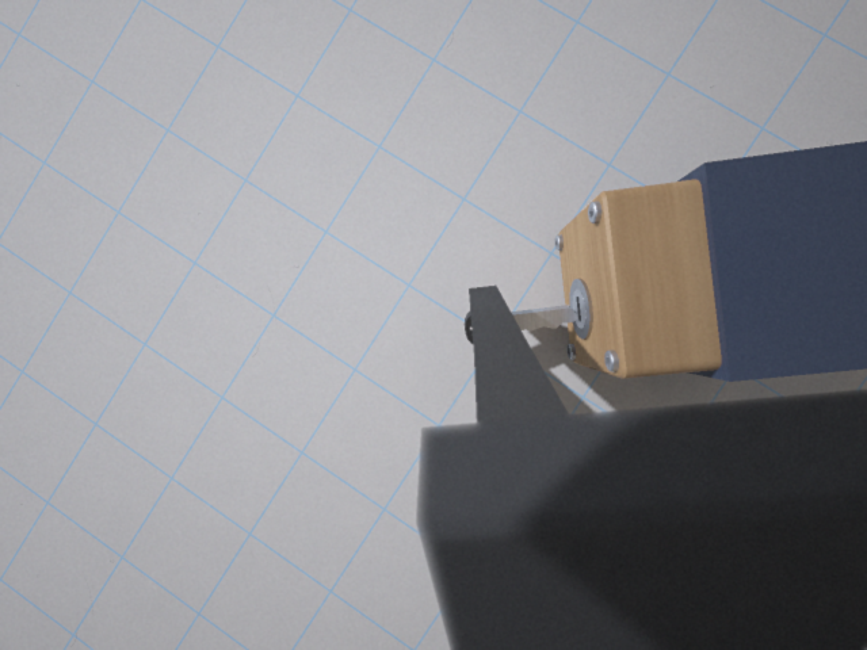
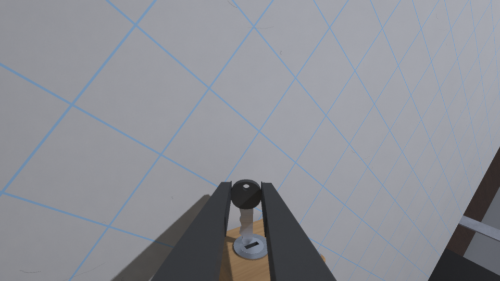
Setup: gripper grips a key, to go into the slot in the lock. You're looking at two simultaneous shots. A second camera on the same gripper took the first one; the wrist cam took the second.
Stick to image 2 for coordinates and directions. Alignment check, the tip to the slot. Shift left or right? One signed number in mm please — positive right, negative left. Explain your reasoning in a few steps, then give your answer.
Tip at x=245, y=242, slot at x=251, y=245
Gap along the axis ≈ 0.2 mm
Pushed straight in, it lands at x=245, y=242
Its miss has a component of 6.4 px left
Scale that way ≈ 1.57 px/mm
Offset = 6.4 / 1.57 = 4.1 mm
Answer: 4.1
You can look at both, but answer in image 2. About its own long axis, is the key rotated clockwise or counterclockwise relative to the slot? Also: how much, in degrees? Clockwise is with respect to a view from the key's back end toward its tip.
clockwise, 31°
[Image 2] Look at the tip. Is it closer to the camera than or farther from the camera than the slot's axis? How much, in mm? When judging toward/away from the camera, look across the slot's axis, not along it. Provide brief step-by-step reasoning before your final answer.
Image 2: tip at x=245, y=242, slot at x=251, y=245
Image 1: tip at x=576, y=315, slot at x=578, y=309
Let g be the gap along the axis, d the offset away from image 2's camera, and s the offset to the right in image 2
s ≈ -4.1 mm
In image 2 it looks 1.4 mm out along the axis: 0.77 g + 0.63 d + 0.01 s = 1.4
In image 1 it looks 1.3 mm out along the axis: 0.96 g + 0.25 d - 0.15 s = 1.3
Solving: g = 0.2 mm, d = 2.1 mm
Answer: farther, 2.1 mm
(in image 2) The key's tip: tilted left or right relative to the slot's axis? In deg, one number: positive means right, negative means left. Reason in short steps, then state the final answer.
Tip at x=245, y=242
30 mm back along its center line: x=246, y=200
If it were straight, that would be at x=246, y=200
The difference has a component of 0.5 px left
At about 1.65 px/mm, that's 0.5 / 1.65 = 0.3 mm
Its back end leans asin(0.3 / 30) = 1° that way, so its tip points right
Answer: 1
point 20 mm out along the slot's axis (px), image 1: x=525, y=314
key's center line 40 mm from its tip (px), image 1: x=473, y=327
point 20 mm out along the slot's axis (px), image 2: x=252, y=217
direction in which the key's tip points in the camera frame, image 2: [-0.02, 0.96, 0.27]
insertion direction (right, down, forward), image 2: [-0.03, 0.96, 0.27]
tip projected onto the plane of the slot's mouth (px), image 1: x=576, y=315
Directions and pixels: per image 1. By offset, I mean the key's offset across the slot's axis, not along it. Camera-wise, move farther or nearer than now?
Nearer
